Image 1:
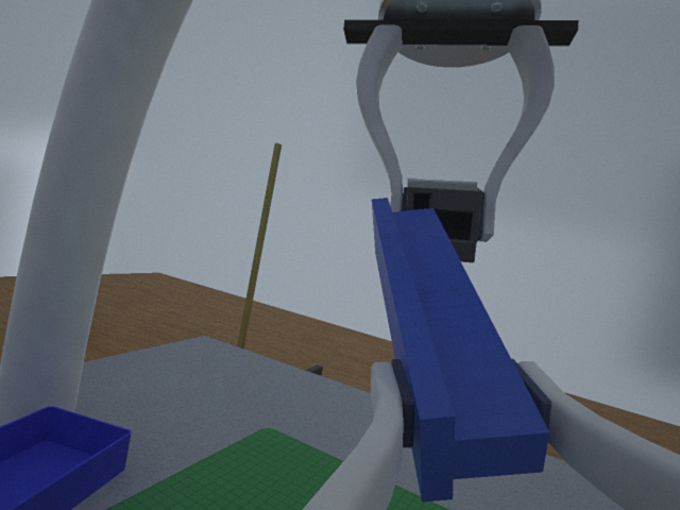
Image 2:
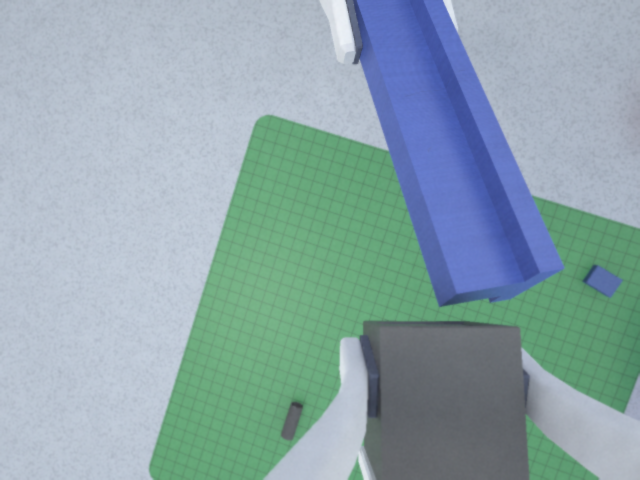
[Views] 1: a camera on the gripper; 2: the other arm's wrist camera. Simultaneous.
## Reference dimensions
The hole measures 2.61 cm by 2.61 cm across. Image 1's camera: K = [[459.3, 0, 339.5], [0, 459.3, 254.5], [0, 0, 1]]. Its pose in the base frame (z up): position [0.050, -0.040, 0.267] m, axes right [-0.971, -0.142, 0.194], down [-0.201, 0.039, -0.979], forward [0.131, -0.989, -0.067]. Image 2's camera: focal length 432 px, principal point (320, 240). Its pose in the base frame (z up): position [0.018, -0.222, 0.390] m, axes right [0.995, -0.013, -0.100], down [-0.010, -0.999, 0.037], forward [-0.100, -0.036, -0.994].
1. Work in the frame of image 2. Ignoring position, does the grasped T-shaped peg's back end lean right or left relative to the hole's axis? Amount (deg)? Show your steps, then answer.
Tip at (492, 292)
50 mm back along its center line: (435, 140)
If it were straight, that would be at (482, 115)
The difference has a component of 48.4 px left
At about 3.55 px/mm, that's 48.4 / 3.55 = 13.6 mm
Its back end leans asin(13.6 / 50) = 16° that way, so its tip points right
=> 16 degrees left

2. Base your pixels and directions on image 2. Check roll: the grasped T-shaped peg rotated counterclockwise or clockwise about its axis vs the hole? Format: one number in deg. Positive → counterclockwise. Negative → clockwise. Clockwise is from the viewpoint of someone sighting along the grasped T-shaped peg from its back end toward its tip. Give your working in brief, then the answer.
Across its tip, its midline runs from (447, 300) to (534, 285)
Matched to the hole, that would run from (445, 302) to (537, 283)
So it's rolled about 7° counterclockwise
=> 7

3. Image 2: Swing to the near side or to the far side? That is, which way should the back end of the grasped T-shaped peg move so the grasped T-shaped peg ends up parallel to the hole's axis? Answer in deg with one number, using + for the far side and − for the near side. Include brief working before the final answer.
If it were straight, the grasped T-shaped peg would be seen about 91° from end-on
It's seen about 101° from end-on
Its back end leans 101 - 91 = 10° to the far side, so its tip points to the near side
=> -10

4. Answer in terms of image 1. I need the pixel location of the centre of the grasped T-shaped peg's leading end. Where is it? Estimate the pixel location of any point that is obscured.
(403, 224)

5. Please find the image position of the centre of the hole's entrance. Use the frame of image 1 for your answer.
(441, 225)

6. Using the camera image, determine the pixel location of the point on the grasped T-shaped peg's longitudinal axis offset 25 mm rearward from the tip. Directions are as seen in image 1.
(412, 250)

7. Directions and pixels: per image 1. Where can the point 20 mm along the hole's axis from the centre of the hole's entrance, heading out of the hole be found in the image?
(443, 232)

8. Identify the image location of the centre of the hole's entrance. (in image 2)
(430, 323)

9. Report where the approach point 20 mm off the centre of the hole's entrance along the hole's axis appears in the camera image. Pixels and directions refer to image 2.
(428, 247)

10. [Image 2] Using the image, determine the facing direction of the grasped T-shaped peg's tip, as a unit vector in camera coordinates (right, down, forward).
[0.20, 0.90, -0.39]

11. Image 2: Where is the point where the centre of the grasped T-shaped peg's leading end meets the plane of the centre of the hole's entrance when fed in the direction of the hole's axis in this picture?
(493, 323)

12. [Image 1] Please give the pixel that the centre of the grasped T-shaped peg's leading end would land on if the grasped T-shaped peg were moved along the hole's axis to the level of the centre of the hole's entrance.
(403, 221)

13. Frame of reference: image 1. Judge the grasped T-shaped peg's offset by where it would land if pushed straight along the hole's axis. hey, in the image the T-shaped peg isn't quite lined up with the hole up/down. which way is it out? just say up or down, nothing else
up

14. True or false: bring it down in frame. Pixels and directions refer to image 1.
True

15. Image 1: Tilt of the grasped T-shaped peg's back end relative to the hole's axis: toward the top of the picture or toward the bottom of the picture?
down
